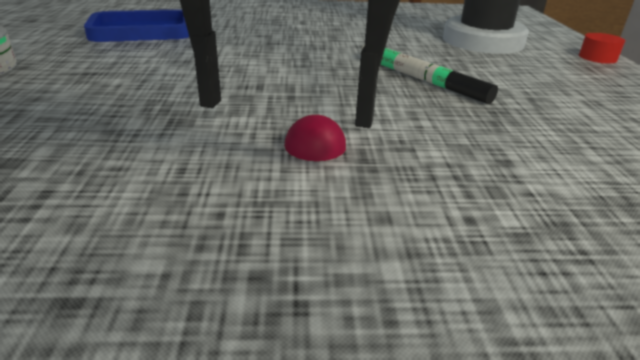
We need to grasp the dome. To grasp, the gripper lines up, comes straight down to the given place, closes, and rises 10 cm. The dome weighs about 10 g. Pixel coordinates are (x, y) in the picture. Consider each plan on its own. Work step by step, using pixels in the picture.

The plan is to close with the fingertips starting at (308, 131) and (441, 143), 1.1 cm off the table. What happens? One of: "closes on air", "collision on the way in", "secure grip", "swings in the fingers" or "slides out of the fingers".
Way in: a finger hits the dome at (308, 118).
Answer: collision on the way in

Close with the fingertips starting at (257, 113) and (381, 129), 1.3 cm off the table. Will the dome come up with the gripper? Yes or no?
Way in: clear.
The fingers overlap it by 0.7 cm from their tips.
They meet a corner or a slope.
That's too steep for friction to hold.
Answer: No
